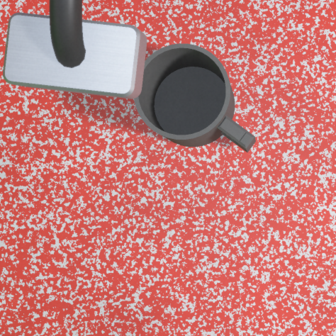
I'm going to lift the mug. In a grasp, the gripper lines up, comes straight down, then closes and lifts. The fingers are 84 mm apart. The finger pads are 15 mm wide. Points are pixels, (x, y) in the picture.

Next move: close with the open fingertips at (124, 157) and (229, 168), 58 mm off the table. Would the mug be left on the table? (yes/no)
yes
